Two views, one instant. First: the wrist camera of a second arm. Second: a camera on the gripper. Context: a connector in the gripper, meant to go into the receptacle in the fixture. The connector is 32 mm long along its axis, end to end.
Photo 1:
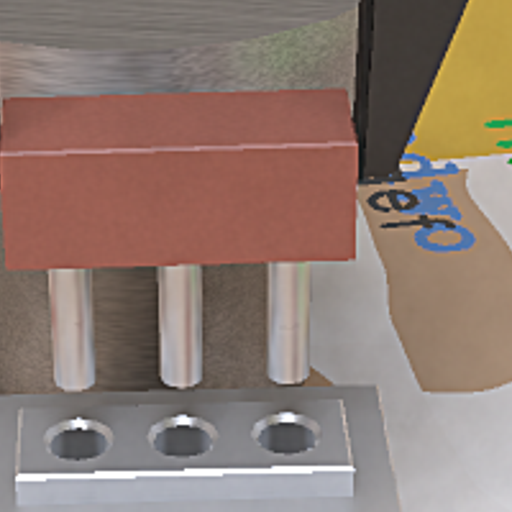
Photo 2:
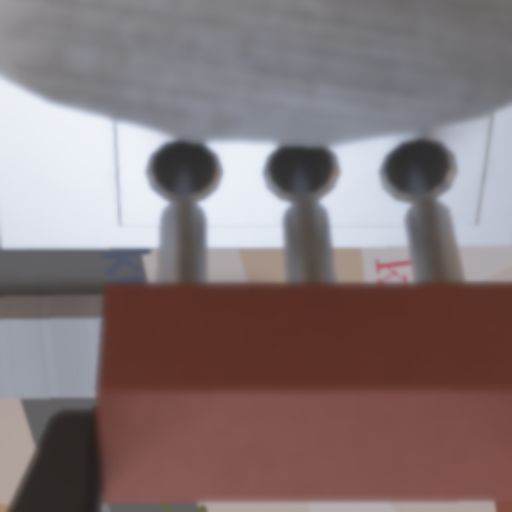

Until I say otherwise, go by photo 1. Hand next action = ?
It's lined up and straight, so slide it straight in.
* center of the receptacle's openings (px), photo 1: [182, 436]
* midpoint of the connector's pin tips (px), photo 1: [181, 375]
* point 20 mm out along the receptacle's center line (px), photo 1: [180, 287]
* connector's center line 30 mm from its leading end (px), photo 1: [177, 138]
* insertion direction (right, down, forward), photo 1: [0.01, 0.83, 0.56]
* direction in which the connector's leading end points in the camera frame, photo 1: [0.02, 0.83, 0.56]
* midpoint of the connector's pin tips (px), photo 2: [305, 219]
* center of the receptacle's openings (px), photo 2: [301, 172]
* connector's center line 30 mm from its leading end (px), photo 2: [324, 430]
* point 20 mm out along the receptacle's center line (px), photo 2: [312, 293]
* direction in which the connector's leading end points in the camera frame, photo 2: [-0.01, -0.65, 0.76]
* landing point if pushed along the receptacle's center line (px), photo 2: [301, 171]
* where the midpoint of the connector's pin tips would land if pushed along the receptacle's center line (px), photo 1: [182, 436]
